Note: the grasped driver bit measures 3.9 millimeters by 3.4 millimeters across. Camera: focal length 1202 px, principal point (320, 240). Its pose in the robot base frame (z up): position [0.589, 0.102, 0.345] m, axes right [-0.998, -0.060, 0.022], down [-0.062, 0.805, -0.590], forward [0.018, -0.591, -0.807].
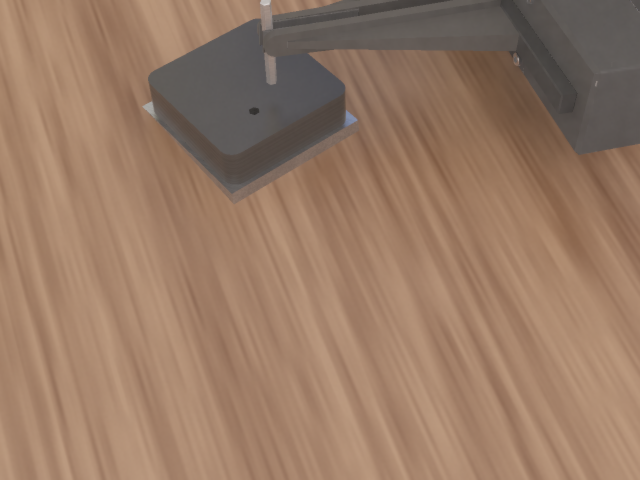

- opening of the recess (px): (254, 111)
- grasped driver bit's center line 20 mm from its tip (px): (268, 39)
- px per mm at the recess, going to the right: 2.7
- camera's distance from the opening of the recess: 44.1 cm
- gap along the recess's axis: 6.9 mm
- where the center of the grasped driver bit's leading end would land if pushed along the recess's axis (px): (273, 95)
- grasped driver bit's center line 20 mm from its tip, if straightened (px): (268, 39)

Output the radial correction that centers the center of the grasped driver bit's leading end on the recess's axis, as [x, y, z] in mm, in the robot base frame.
[6.2, 8.3, 0.2]

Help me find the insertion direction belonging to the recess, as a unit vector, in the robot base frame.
[-0.06, 0.06, -1.00]

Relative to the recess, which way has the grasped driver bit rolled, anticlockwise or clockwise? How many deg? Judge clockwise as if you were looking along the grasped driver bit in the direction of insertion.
Unclear from this view: probably between 39° clockwise and 7° clockwise. A closer look or another angle would help.

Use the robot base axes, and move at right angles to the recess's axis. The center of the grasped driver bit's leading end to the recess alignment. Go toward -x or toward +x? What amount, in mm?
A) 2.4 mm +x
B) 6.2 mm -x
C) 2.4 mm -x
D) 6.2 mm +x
D

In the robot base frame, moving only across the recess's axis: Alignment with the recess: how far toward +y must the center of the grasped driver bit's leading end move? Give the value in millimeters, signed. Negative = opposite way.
8.3

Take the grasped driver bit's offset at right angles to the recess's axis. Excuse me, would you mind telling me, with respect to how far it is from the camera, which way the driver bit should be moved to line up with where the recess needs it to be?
Nearer the camera
